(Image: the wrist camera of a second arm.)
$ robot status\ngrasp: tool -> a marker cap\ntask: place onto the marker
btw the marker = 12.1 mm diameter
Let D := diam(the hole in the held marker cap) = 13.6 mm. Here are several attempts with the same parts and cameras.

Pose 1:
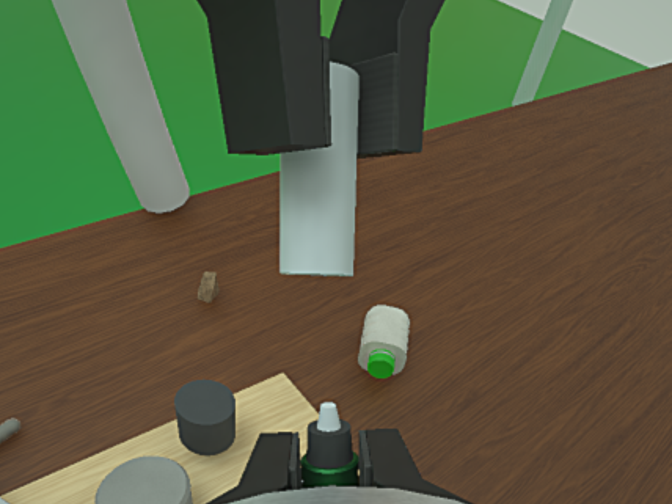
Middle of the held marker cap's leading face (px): [317, 275]
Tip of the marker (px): [328, 405]

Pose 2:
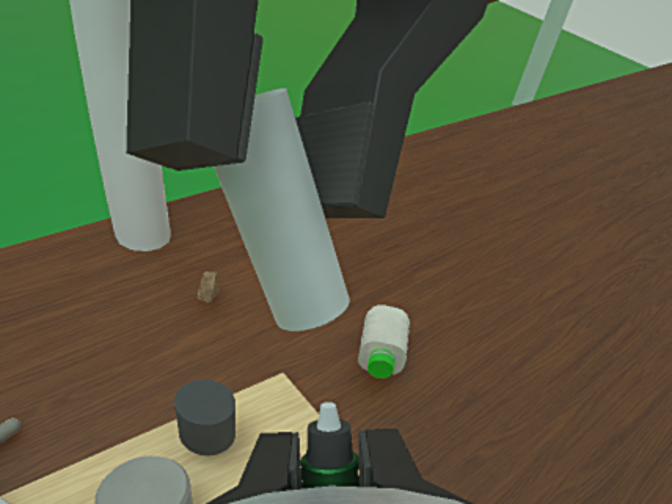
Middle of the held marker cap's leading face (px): [312, 311]
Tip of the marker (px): [328, 405]

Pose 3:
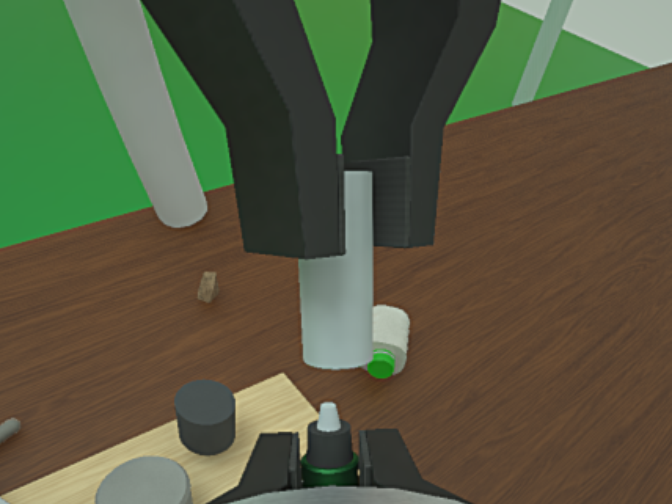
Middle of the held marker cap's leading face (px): [338, 359]
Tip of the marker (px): [328, 405]

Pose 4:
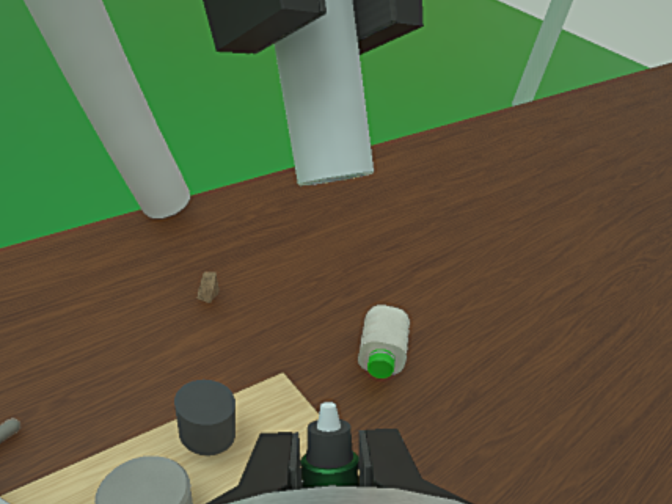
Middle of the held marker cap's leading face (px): [336, 179]
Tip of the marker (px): [328, 405]

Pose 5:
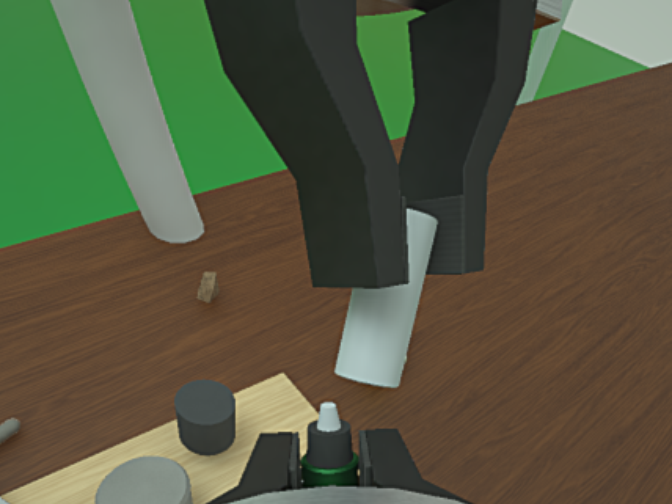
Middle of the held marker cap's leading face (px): [366, 379]
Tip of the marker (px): [328, 405]

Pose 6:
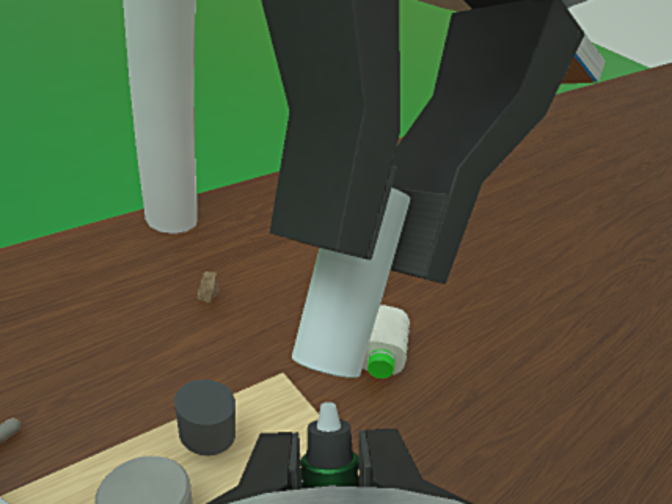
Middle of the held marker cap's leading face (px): [325, 366]
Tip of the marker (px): [328, 405]
